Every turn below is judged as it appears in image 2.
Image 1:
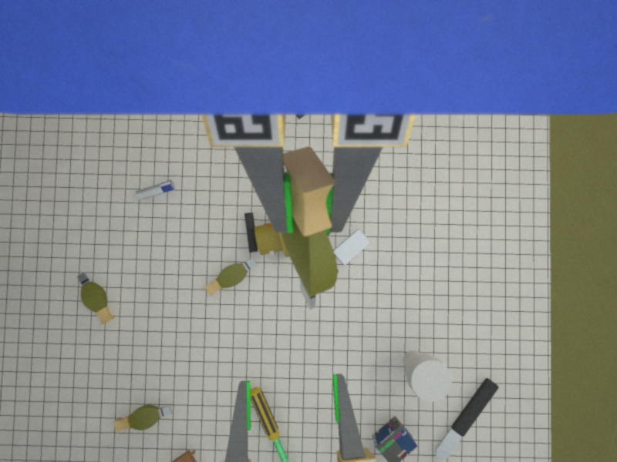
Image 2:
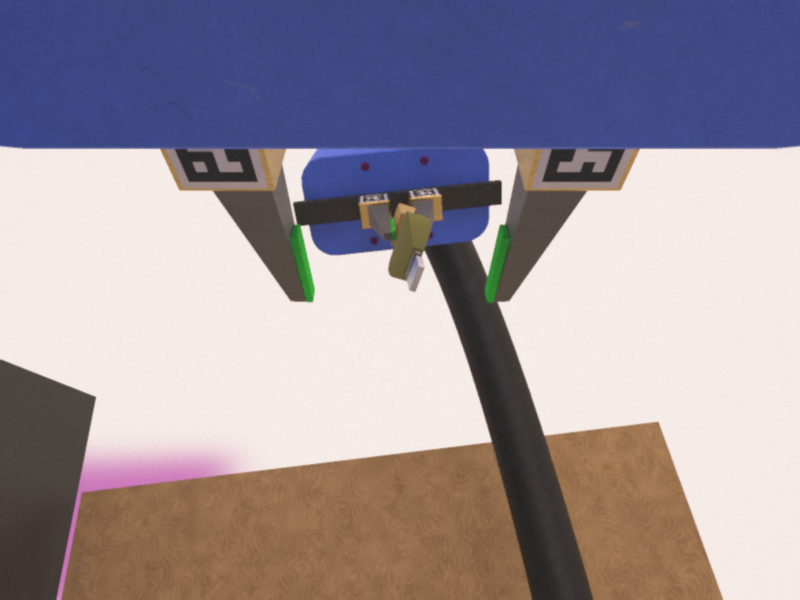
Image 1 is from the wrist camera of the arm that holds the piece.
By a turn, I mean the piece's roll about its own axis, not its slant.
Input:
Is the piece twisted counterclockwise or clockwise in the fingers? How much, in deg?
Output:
23.7 degrees clockwise
